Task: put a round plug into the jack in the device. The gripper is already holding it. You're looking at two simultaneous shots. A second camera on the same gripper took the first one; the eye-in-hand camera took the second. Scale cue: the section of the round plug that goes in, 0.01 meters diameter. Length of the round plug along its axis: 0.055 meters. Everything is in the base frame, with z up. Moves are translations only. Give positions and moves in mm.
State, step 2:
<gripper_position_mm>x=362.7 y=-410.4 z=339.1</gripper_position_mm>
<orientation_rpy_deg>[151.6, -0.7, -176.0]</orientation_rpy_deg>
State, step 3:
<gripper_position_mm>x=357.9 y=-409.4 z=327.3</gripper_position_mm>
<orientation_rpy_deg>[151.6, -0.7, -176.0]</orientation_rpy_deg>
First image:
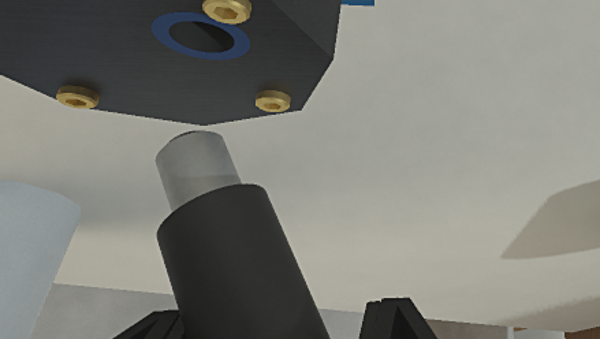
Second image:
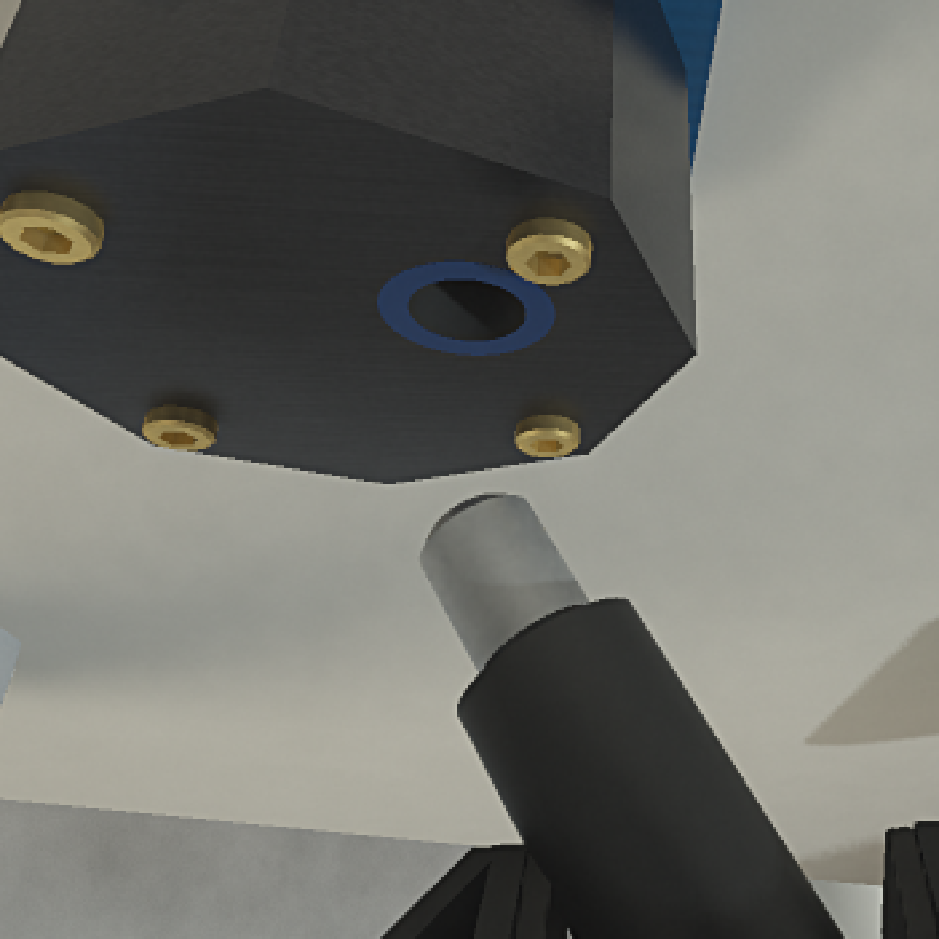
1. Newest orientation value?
[151.6, -0.7, -176.0]
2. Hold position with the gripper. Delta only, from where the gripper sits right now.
x=0.0 y=0.0 z=0.0
